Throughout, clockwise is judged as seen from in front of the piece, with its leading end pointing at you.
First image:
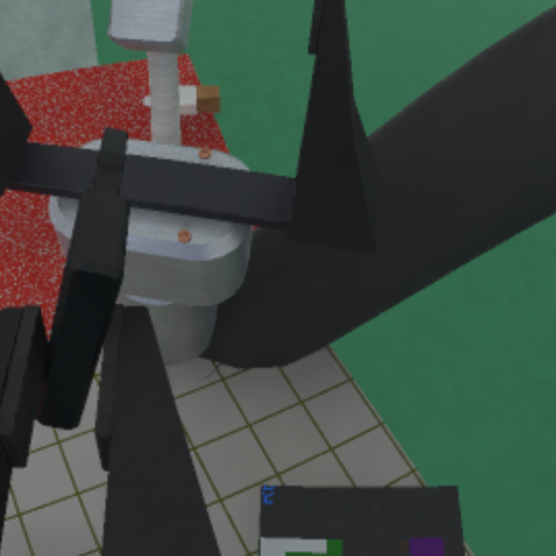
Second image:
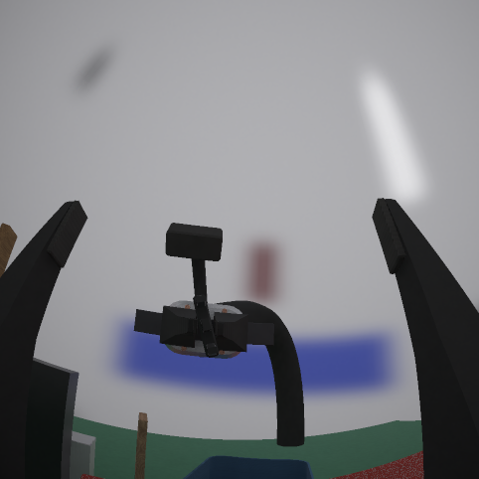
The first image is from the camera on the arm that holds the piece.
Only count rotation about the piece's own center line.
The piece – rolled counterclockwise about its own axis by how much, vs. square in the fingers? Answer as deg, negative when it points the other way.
17
